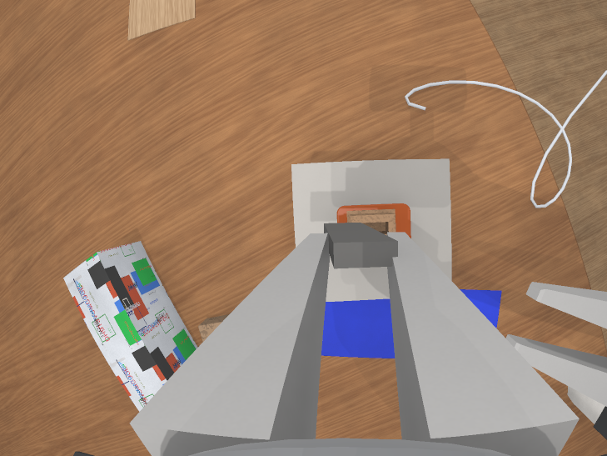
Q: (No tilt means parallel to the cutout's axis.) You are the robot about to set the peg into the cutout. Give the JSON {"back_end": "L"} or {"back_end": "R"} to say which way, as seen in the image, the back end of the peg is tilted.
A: {"back_end": "R"}
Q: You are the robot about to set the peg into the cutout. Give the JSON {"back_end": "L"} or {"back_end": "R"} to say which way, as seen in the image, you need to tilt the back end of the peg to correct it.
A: {"back_end": "L"}
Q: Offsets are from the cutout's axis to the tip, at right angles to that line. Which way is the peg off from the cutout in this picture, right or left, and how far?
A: Left, 16.0 mm
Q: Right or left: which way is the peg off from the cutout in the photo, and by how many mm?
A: Left, 16.0 mm
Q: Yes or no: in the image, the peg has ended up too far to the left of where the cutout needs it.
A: Yes
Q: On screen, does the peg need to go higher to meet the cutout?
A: No
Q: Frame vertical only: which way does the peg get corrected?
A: Toward the bottom
